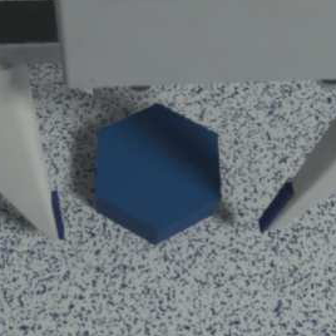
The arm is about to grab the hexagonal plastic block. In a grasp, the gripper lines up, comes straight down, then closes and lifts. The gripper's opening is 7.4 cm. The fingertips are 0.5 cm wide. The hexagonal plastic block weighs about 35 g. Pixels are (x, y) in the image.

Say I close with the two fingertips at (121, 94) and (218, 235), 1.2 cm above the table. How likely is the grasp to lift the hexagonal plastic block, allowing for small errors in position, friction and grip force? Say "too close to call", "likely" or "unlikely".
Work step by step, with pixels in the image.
Way in: clear.
The fingers overlap it by 0.7 cm from their tips.
Width at the pads: 4.8 cm
Once gripped, the pads press on it head-on.
Weight: about 35 g
Center of mass: (156, 173), 0.6 cm horizontally from the middle of where it's gripped
The pads can hold that.
Answer: likely
